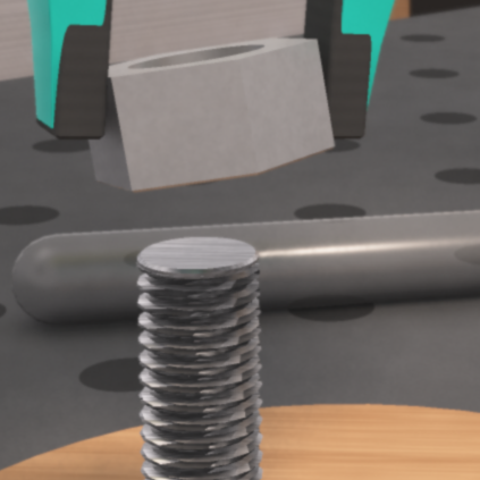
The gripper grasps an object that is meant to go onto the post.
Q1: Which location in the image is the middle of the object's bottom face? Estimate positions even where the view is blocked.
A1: [215, 165]

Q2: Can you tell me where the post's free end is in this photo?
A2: [198, 252]

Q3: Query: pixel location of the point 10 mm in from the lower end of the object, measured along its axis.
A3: [201, 85]

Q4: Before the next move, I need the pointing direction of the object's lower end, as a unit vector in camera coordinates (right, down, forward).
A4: [0.14, 0.98, 0.15]

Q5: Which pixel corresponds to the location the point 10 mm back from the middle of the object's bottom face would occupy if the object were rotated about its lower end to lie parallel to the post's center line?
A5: [214, 85]

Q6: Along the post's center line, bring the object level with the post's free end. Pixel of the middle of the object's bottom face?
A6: [217, 271]

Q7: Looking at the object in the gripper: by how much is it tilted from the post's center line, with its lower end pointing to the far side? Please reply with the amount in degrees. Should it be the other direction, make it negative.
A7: -6

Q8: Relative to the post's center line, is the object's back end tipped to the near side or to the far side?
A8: Far side

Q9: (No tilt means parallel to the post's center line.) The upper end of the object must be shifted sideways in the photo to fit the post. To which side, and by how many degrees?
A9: Right, 9°

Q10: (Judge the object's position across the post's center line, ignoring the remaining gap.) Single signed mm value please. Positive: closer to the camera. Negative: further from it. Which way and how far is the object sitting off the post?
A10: 8

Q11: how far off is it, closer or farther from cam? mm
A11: closer, 8 mm
